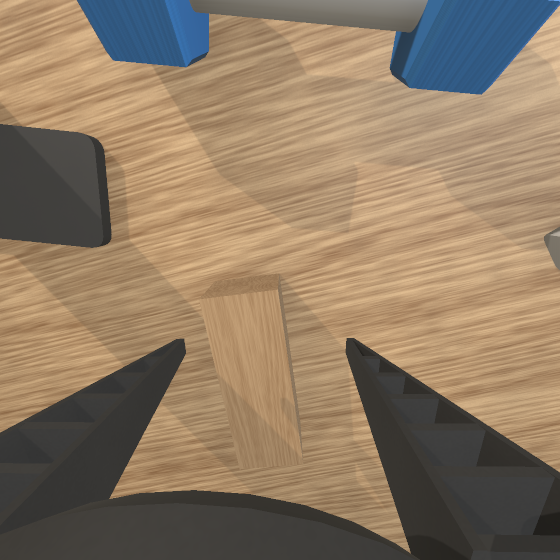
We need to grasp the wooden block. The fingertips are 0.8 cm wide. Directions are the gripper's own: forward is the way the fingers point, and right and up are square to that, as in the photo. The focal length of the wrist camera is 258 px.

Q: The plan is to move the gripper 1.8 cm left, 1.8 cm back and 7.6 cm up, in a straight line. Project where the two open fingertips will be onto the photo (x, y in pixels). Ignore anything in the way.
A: [79, 167] and [315, 162]

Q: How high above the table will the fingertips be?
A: 8.6 cm

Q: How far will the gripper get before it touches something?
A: All the way
